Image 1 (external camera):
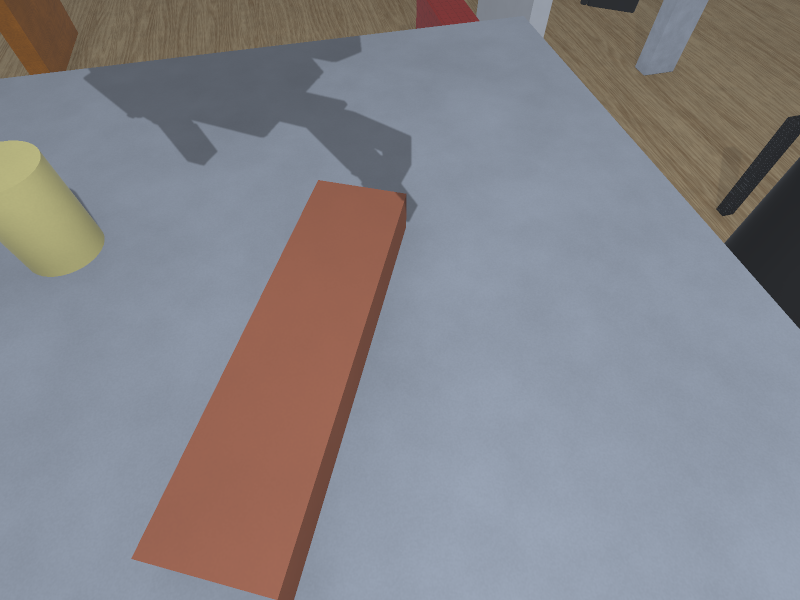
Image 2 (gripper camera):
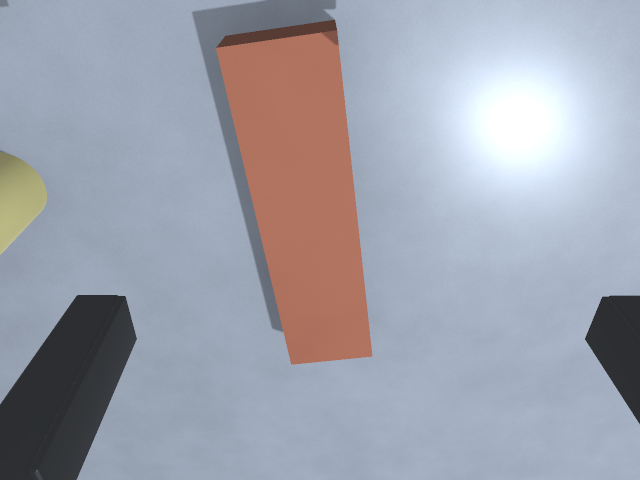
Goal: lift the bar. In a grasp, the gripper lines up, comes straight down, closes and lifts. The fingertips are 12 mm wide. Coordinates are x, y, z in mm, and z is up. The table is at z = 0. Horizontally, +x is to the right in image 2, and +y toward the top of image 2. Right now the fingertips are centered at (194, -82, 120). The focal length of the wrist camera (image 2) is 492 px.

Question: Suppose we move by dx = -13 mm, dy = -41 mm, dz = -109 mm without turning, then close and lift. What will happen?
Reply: It's held firmly, and lifts cleanly.

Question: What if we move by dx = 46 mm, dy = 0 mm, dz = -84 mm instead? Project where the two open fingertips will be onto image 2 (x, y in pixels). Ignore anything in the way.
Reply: (339, 153) and (609, 154)

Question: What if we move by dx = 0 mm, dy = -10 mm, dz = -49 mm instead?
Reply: (189, 232) and (504, 233)

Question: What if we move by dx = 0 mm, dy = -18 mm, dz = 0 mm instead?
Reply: (149, 379) and (567, 379)
